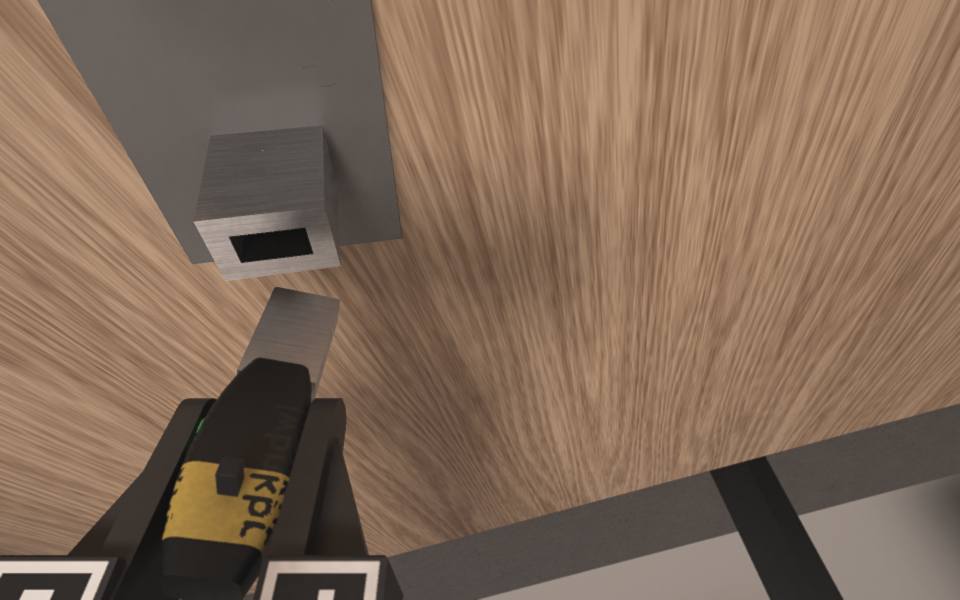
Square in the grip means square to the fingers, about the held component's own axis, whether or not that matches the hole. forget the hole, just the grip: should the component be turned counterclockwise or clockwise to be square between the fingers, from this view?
counterclockwise
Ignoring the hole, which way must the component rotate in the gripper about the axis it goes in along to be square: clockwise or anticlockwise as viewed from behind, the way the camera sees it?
anticlockwise
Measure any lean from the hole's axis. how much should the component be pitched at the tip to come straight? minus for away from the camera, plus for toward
+7°
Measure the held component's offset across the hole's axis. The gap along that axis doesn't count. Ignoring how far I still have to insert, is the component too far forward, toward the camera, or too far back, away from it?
It's too far back.
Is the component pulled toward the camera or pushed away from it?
pushed
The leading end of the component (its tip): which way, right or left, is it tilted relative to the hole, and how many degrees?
Right, 13°
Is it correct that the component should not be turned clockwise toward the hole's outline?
Yes
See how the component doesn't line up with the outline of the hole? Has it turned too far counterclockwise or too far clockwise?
clockwise
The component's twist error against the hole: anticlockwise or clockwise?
The twist error is clockwise.
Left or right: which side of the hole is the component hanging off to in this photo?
right
